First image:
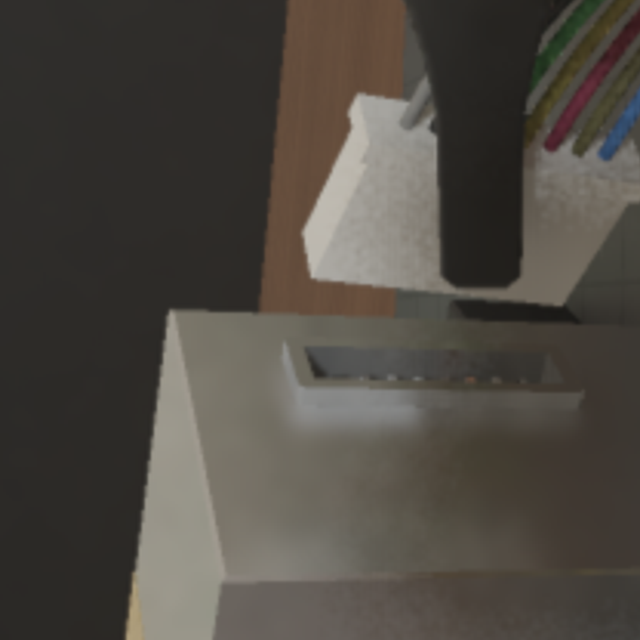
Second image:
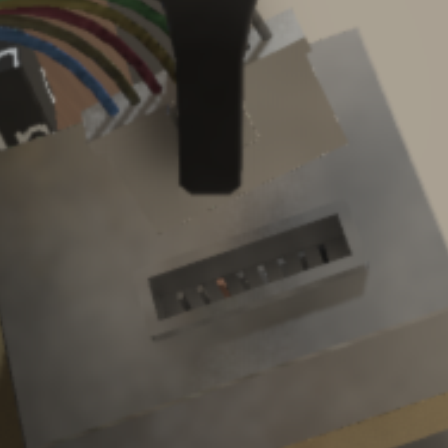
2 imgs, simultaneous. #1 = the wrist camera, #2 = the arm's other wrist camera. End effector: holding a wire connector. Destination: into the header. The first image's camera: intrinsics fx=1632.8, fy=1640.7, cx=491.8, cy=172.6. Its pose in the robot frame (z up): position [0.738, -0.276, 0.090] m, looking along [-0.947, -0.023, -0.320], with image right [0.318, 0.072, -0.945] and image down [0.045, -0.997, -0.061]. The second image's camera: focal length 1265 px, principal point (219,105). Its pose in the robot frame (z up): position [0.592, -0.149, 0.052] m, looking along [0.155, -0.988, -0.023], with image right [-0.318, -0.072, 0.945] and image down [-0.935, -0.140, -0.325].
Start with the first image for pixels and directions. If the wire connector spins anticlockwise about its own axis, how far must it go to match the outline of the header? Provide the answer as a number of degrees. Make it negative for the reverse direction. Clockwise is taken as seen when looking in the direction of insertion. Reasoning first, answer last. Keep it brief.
Across its leading end, its midline runs from (305,257) to (553,286)
Matched to the header, that would run from (305,252) to (555,291)
So it's rolled about 3° anticlockwise
Answer: -3
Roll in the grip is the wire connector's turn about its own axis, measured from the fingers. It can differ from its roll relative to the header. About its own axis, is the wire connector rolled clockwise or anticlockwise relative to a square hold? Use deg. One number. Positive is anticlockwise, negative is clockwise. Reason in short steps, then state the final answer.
Across its leading end, its midline runs from (305,257) to (553,286)
Square in the fingers, that would run from (305,234) to (557,309)
So it's rolled about 13° anticlockwise
Answer: +13
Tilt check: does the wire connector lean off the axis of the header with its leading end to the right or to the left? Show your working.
Leading end at (434,272)
10 mm back along its center line: (479,191)
If it were straight, that would be at (455,164)
The difference has a component of 29.0 px to the right
At about 12.24 px/mm, that's 29.0 / 12.24 = 2.4 mm
Its tail end leans asin(2.4 / 10) = 14° that way, so its leading end points to the left
Answer: Left
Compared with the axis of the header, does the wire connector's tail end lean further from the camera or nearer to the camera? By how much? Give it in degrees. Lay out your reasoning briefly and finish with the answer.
If it were straight, the wire connector would be seen about 64° from end-on
It's seen about 48° from end-on
Its tail end leans 64 - 48 = 16° nearer to the camera, so its leading end points further from the camera
Answer: Nearer, 16 degrees
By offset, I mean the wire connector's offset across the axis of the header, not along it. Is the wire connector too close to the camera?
Yes.
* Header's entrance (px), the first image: (435,364)
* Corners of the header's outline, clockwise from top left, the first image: (303,345), (547,352), (565,383), (313,378)
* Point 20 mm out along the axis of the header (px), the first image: (475,163)
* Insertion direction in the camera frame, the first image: [-0.19, 0.91, 0.38]
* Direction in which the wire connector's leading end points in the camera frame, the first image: [-0.39, 0.69, 0.61]
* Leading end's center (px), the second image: (248,176)
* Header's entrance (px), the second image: (248,266)
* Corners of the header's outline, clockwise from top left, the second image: (147,278), (337,213), (352,254), (158,321)
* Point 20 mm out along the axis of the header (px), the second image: (216,193)
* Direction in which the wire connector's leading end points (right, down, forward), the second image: [0.39, 0.69, 0.61]
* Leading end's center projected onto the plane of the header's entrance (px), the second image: (265,220)
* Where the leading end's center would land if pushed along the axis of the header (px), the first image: (410,393)
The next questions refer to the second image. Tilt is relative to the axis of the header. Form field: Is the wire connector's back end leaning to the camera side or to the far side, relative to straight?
The back end leans 21° to the far side.
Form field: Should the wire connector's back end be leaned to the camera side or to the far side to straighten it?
The back end should be leaned 21° to the camera side.
